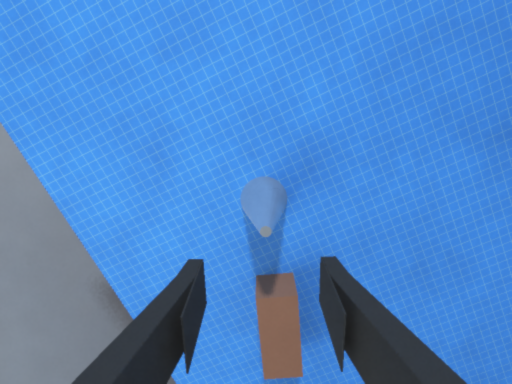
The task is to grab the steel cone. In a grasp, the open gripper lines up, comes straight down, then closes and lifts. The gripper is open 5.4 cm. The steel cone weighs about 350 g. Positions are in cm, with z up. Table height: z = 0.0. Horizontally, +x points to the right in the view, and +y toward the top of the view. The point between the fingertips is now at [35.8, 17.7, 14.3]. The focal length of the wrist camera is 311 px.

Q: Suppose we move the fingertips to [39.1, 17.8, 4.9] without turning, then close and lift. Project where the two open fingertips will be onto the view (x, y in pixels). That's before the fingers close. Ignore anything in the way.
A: [268, 213] and [339, 211]

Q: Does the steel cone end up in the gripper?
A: No

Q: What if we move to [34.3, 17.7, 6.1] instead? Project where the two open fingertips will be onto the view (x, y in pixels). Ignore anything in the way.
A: [203, 220] and [277, 218]

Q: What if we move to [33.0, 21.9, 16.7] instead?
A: [112, 211] and [260, 208]
